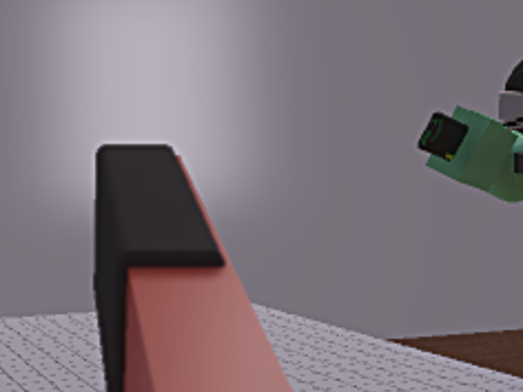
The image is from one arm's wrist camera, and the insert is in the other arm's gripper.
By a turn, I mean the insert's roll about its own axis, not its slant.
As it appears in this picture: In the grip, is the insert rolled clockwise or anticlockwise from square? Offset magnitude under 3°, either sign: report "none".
clockwise
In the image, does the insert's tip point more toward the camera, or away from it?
toward
